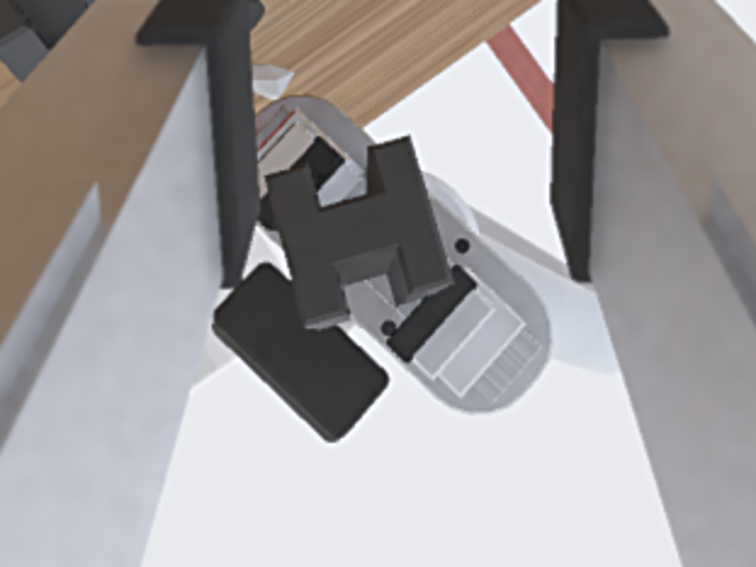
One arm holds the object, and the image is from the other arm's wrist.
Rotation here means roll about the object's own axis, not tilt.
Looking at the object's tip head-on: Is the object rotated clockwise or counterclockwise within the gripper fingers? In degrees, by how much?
clockwise, 31.0°
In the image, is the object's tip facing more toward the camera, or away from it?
toward
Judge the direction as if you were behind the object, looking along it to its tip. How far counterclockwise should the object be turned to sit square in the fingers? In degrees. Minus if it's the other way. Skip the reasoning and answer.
-31.0
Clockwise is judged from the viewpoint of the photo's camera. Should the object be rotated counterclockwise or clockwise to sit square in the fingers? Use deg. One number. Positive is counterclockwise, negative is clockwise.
+31.0
